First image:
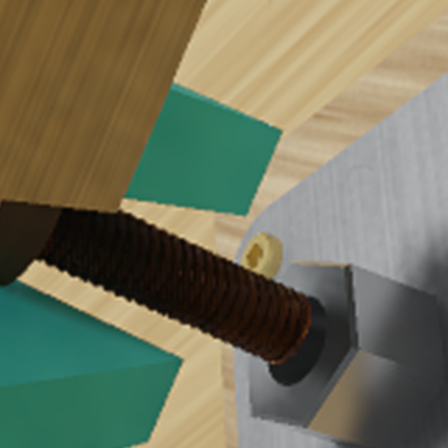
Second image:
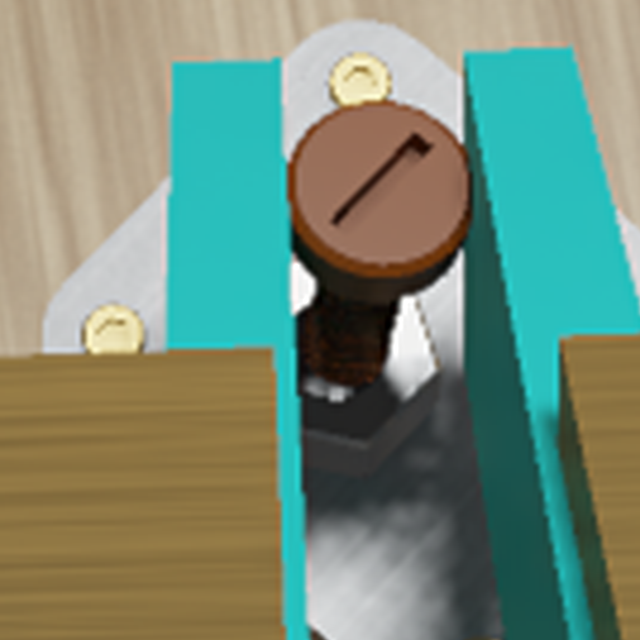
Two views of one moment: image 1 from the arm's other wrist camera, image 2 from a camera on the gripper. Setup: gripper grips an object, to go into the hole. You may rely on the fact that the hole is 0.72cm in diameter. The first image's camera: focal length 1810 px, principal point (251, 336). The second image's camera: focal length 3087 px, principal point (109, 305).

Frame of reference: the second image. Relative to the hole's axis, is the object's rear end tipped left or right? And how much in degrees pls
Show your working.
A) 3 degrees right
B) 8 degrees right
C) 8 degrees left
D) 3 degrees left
Tip at (346, 347)
20 mm back along its center line: (370, 235)
If it were straight, that would be at (350, 260)
The difference has a component of 19.0 px right
At about 16.39 px/mm, that's 19.0 / 16.39 = 1.2 mm
Its rear end leans asin(1.2 / 20) = 3° that way, so its tip points left
Answer: A
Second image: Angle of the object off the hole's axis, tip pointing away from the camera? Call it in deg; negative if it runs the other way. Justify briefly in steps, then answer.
If it were straight, the object would be seen about 15° from end-on
It's seen about 21° from end-on
Its rear end leans 21 - 15 = 6° away from the camera, so its tip points toward the camera
Answer: -6
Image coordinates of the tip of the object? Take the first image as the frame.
(288, 329)
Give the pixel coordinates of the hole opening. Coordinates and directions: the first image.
(296, 340)
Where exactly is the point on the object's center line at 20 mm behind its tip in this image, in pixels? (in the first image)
(66, 228)
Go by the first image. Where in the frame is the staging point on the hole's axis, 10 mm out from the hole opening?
(191, 304)
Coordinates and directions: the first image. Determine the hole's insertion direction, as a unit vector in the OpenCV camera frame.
[0.79, 0.27, 0.56]
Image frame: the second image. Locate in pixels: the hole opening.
(335, 346)
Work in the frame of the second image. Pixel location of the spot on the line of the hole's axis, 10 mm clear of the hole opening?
(337, 305)
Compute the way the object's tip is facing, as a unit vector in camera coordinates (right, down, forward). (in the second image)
[0.00, 0.36, 0.93]
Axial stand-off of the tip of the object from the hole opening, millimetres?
1.4 mm
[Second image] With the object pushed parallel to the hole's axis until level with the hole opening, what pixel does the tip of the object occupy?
(345, 352)
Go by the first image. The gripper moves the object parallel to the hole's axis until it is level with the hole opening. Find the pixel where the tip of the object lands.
(303, 334)
